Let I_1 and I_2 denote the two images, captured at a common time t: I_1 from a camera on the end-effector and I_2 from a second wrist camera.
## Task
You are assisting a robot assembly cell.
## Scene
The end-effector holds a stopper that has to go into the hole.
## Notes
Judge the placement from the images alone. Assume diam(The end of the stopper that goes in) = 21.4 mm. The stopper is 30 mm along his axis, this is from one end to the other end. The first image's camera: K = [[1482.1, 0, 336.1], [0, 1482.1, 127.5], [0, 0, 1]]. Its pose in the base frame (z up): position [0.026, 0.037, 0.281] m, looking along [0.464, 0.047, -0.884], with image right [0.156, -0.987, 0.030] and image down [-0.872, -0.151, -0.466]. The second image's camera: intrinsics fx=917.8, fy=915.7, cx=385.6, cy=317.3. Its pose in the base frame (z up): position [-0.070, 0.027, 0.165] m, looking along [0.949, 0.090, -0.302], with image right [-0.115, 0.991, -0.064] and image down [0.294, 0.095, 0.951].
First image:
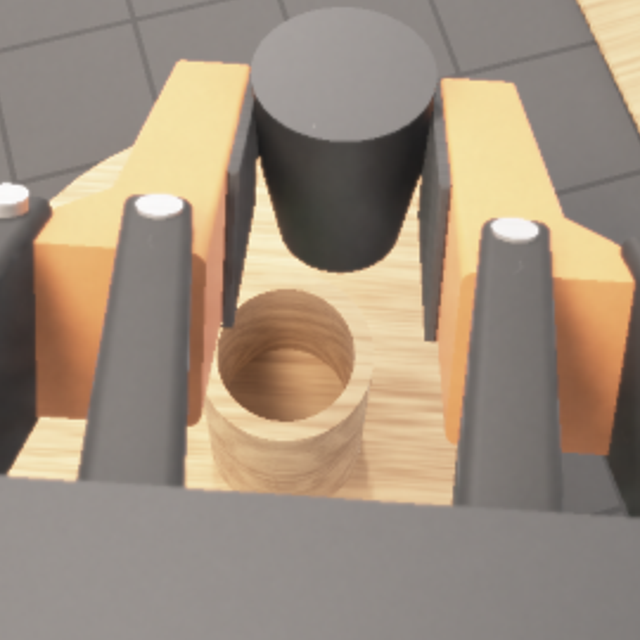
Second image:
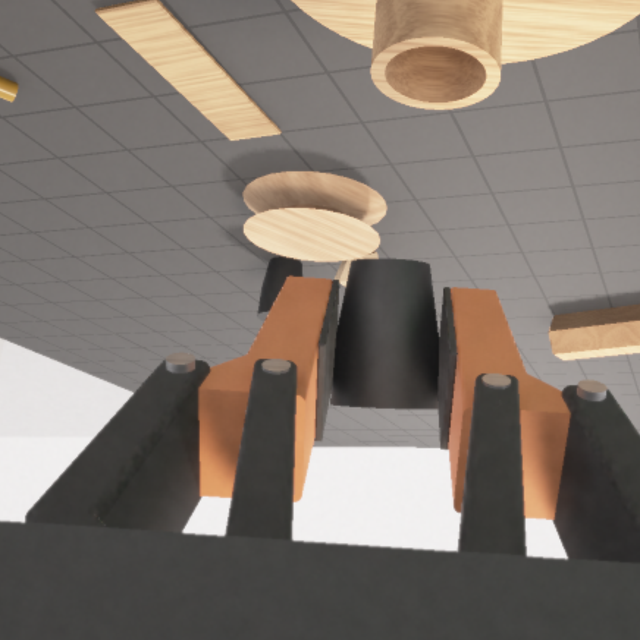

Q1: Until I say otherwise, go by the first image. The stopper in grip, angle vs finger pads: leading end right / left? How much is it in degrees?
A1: right, 2 degrees
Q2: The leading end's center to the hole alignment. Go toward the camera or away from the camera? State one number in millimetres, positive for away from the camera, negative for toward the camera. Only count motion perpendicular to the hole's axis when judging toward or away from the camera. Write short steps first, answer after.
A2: The first image: leading end at (339, 224), hole at (285, 353)
The second image: leading end at (390, 263), hole at (435, 75)
Let g be the gap along the axis, d the offset away from the first image's camera, and s the offset to the right in the first image
s ≈ 7.2 mm
In the first image it looks 17.5 mm out along the axis: 0.33 g + 0.94 d - 0.04 s = 17.5
In the second image it looks 38.5 mm out along the axis: 0.84 g + 0.54 d = 38.5
Solving: g = 43.5 mm, d = 3.7 mm
Answer: -3.7
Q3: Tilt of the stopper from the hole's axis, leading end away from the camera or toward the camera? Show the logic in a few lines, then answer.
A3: If it were straight, the stopper would be seen about 24° from end-on
It's seen about 38° from end-on
Its back end leans 38 - 24 = 14° away from the camera, so its leading end points toward the camera
Answer: toward
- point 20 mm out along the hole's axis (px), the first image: (285, 309)
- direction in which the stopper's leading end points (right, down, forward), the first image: [-0.02, 0.67, 0.74]
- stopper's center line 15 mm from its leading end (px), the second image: (387, 334)
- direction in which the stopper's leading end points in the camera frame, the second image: [0.04, -1.00, 0.06]
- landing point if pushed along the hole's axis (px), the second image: (402, 83)
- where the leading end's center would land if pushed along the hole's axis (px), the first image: (331, 332)
